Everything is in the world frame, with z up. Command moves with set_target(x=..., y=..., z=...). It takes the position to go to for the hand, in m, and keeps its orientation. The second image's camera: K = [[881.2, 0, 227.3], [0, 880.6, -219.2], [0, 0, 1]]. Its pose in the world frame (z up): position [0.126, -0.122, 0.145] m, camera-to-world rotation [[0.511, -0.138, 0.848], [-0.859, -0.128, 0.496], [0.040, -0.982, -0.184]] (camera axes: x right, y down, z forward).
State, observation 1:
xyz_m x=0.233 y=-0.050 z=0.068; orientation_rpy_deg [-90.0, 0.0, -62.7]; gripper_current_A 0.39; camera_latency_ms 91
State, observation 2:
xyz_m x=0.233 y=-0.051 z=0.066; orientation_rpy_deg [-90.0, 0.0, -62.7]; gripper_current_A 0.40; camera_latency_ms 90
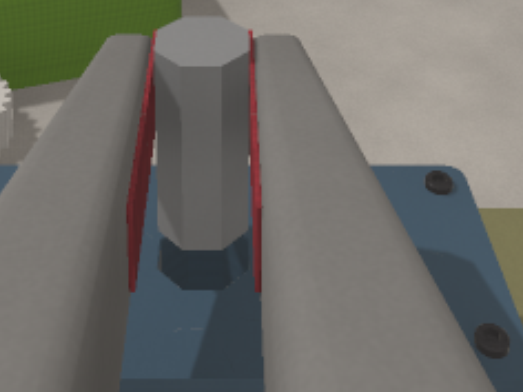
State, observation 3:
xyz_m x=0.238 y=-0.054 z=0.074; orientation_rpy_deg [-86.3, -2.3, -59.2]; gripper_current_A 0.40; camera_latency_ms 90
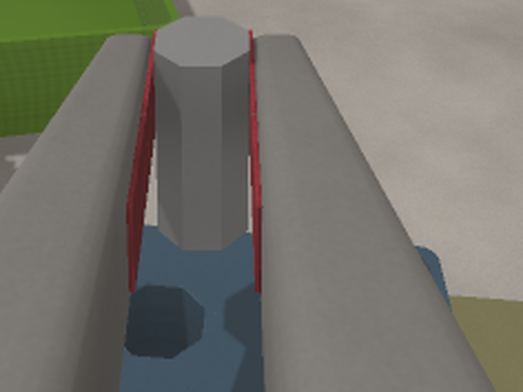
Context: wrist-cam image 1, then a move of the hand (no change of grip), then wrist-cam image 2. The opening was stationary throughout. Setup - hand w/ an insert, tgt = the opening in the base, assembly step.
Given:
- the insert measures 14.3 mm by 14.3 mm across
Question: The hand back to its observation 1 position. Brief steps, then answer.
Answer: Now at x=0.238 y=-0.054 z=0.074
Move by x=-0.005 y=0.004 z=-0.006
x: 0.238 - 0.005 = 0.233
y: -0.054 + 0.004 = -0.050
z: 0.074 - 0.006 = 0.068
Answer: set_target(x=0.233, y=-0.050, z=0.068)
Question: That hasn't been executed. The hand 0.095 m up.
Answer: set_target(x=0.238, y=-0.054, z=0.169)
